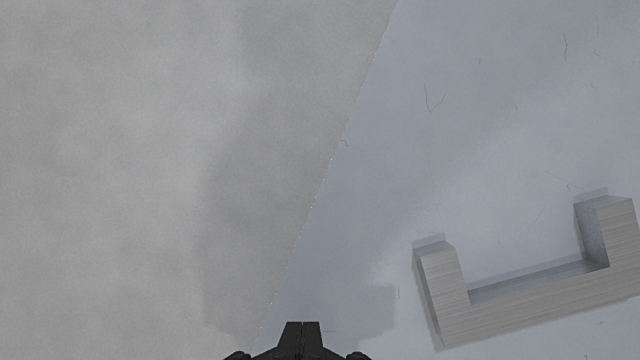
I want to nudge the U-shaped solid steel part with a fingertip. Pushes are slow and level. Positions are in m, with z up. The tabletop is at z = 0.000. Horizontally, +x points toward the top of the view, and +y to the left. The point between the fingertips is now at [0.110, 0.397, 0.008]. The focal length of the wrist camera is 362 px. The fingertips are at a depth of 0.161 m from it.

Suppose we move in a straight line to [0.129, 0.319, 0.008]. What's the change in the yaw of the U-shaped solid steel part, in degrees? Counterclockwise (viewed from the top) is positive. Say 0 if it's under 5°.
0

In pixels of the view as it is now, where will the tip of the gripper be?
[478, 299]

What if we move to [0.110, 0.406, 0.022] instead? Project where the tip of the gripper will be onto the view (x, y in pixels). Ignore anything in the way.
[278, 357]
